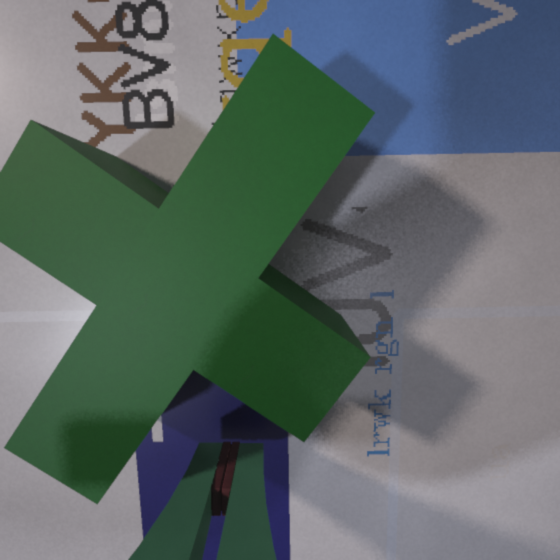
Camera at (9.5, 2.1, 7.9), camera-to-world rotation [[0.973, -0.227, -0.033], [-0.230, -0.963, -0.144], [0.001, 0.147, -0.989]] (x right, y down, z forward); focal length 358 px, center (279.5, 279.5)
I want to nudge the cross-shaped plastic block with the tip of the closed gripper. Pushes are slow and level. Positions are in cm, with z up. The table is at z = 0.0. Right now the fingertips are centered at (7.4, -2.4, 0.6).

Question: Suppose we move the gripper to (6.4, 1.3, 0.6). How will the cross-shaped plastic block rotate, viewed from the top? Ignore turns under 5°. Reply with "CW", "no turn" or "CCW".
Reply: CW

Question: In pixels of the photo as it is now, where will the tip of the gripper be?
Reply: (142, 300)

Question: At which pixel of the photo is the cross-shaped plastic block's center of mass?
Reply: (196, 279)
